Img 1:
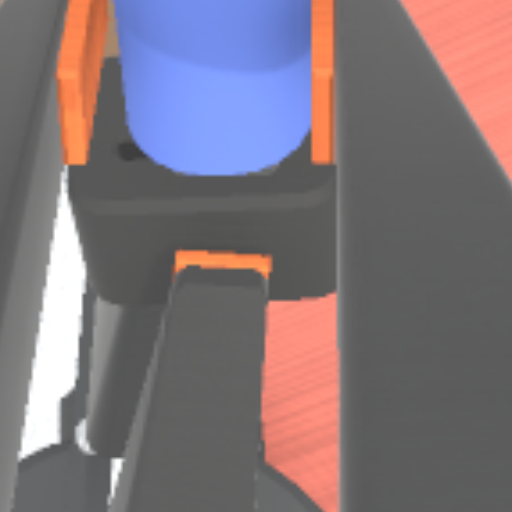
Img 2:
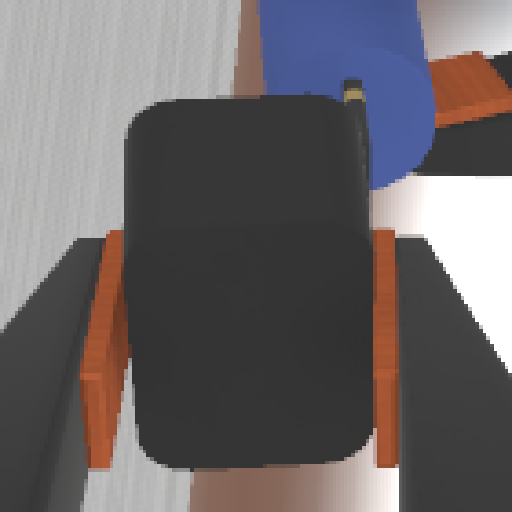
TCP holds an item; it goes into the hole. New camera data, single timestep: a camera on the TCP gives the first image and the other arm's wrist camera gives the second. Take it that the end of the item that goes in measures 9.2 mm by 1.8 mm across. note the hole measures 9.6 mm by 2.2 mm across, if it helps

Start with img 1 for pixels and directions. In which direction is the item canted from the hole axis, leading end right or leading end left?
left
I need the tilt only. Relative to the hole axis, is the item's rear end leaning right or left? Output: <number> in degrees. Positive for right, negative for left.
3
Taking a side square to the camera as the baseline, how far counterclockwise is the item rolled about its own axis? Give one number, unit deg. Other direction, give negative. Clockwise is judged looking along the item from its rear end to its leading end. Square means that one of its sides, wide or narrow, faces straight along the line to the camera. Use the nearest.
-5
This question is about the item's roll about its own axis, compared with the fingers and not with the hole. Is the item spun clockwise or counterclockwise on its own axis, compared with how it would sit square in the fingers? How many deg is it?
0°
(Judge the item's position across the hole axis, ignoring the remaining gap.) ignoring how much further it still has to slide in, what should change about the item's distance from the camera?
make it farther
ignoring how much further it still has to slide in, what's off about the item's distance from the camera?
it's too close
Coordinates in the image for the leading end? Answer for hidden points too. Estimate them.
[224, 167]
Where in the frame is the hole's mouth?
[169, 146]
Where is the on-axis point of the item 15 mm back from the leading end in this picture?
[217, 58]
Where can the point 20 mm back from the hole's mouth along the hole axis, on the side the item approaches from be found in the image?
[144, 6]
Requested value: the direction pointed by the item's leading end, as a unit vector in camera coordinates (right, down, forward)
[0.00, 0.69, 0.72]
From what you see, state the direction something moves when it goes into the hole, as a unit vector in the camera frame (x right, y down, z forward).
[0.05, 0.68, 0.73]
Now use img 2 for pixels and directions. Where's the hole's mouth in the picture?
[276, 181]
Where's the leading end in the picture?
[360, 182]
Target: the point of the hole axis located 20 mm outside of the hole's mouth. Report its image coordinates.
[266, 34]
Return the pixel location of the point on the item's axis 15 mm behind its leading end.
[347, 81]
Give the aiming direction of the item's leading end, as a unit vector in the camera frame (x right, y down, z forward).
[0.09, 0.59, -0.80]
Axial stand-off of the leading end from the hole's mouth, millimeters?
6.4 mm
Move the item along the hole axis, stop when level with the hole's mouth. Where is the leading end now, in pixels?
[366, 231]
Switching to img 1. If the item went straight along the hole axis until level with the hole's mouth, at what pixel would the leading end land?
[230, 209]
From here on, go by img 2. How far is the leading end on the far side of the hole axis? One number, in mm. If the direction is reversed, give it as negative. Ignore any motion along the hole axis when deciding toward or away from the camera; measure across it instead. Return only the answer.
6.3
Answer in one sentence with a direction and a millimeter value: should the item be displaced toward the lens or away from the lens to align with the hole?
It should be displaced 6.3 mm toward the lens.
